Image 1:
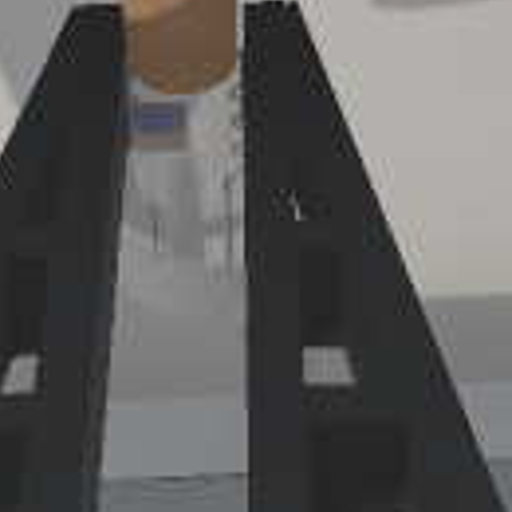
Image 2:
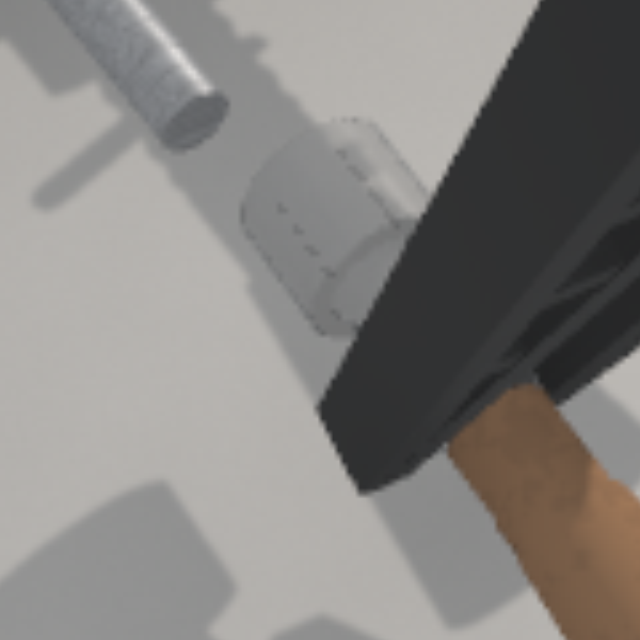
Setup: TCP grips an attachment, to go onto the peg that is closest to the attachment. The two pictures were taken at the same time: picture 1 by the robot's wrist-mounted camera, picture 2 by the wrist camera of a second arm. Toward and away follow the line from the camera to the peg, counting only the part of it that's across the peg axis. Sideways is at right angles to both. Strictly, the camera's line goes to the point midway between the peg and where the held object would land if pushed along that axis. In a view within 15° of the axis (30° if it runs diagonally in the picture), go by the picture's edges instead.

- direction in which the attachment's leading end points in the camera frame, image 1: [-0.01, 0.71, 0.70]
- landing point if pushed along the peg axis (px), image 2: (263, 123)
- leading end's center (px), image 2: (310, 179)
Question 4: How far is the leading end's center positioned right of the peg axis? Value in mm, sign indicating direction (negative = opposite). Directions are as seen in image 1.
-6
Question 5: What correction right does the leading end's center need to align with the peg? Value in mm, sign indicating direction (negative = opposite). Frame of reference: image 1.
+6
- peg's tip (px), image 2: (195, 122)
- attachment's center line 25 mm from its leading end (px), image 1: (182, 46)
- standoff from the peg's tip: 6 mm
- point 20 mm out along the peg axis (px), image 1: (264, 180)
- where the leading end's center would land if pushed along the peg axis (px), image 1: (199, 296)
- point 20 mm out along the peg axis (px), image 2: (354, 315)
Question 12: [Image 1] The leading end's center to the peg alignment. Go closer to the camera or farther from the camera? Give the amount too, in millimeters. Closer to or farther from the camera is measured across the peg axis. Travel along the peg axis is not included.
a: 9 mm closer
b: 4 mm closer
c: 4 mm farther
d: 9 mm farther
b
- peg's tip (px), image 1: (277, 331)
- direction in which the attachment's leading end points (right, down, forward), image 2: [-0.49, -0.76, 0.43]
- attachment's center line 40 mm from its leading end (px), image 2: (623, 593)
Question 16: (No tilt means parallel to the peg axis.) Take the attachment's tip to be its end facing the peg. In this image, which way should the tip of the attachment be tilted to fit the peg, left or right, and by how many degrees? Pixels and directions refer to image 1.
Right, 3 degrees
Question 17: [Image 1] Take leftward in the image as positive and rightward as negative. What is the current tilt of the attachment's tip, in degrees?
3°
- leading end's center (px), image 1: (193, 252)
